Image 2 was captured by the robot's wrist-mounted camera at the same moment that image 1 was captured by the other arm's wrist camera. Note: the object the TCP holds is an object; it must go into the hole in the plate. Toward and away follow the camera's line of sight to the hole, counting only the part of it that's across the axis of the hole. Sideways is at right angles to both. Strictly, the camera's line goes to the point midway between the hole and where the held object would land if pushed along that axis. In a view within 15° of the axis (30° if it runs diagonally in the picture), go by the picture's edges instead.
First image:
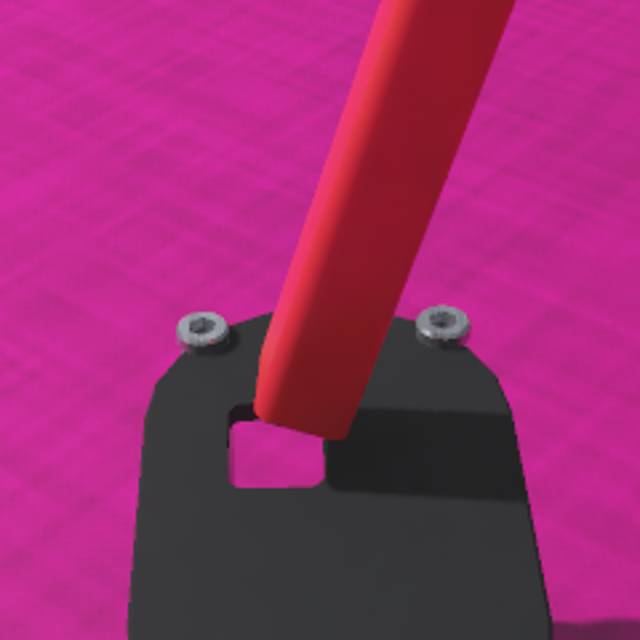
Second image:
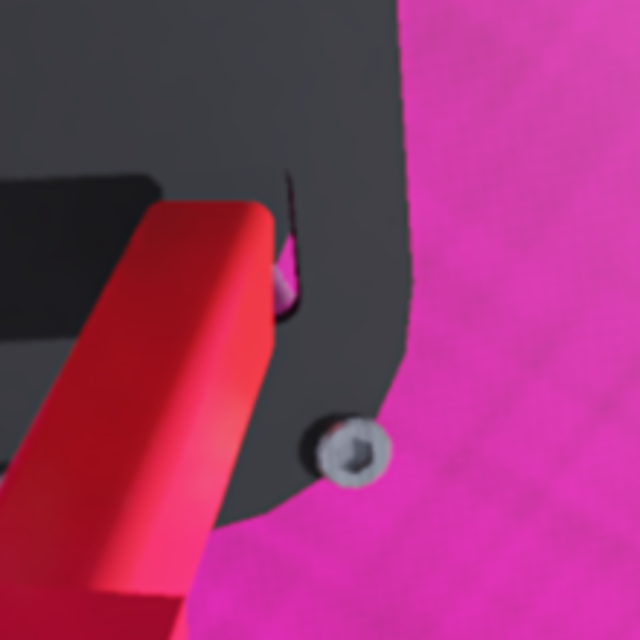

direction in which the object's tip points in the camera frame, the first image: [-0.22, 0.82, 0.53]
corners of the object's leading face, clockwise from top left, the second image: (153, 206), (264, 207), (264, 353), (156, 350)
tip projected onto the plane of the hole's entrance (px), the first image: (303, 443)
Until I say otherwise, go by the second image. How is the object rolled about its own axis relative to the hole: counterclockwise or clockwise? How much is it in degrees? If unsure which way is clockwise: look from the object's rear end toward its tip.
5° clockwise
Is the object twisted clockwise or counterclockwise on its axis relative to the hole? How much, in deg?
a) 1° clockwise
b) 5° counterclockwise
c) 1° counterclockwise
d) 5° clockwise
d
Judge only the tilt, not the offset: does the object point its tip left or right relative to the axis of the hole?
right
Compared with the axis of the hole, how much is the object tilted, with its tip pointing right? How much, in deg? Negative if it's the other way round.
16
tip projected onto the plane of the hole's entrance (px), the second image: (196, 256)
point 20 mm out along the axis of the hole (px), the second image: (286, 340)
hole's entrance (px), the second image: (233, 250)
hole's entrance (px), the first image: (275, 443)
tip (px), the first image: (301, 395)
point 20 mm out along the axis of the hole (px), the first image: (267, 272)
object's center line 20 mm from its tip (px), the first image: (364, 222)
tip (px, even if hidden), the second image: (209, 280)
